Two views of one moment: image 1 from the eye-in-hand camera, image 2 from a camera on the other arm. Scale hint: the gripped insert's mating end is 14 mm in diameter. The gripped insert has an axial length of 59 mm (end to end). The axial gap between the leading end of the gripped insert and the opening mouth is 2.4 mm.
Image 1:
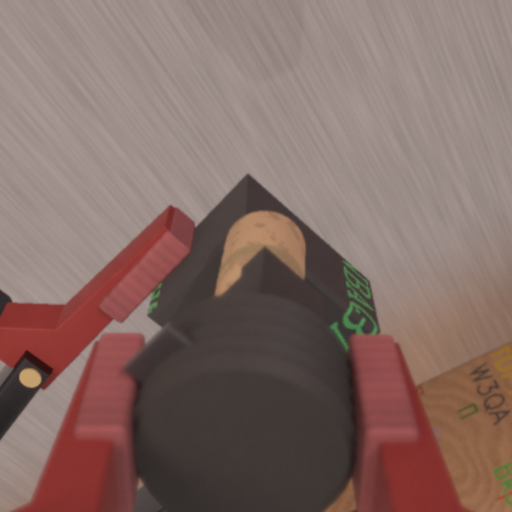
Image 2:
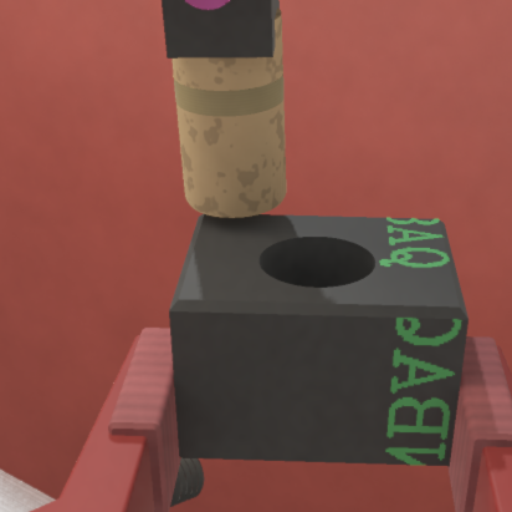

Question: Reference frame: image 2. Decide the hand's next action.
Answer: Tilt the gripped insert's back end 2° farther from the camera, pivoting on its tip. Shift the gripped insert 10.7 mm right and 15.2 mm closer to the camera. Then push it straight in.
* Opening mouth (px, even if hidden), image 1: (257, 330)
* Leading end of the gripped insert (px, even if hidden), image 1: (265, 246)
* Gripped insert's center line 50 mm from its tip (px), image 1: (246, 413)
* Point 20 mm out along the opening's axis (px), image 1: (256, 390)
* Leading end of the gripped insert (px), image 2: (236, 196)
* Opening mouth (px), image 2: (317, 260)
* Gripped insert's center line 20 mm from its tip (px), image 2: (227, 49)
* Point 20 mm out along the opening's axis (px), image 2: (321, 102)
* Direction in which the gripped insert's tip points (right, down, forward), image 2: [0.02, 0.82, 0.57]
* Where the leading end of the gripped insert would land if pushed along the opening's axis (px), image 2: (236, 212)
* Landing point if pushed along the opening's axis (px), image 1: (265, 240)
